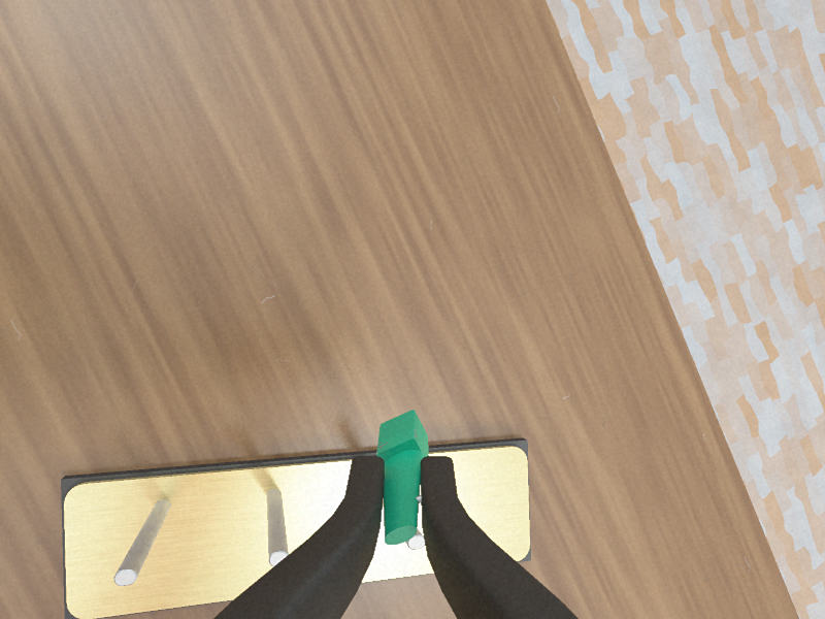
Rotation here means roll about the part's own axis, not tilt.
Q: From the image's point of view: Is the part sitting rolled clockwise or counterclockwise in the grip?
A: Counterclockwise

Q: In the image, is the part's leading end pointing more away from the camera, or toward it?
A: Away

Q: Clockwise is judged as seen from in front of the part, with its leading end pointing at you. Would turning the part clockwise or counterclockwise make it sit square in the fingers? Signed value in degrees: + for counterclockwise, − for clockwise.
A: 26

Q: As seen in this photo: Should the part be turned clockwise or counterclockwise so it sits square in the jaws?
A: Clockwise
